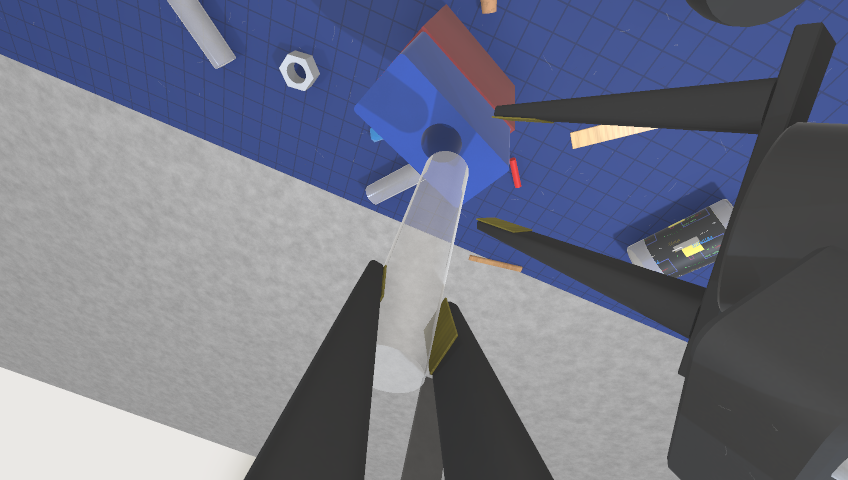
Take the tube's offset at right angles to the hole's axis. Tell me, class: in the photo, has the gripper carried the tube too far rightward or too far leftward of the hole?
It has carried it too far rightward.
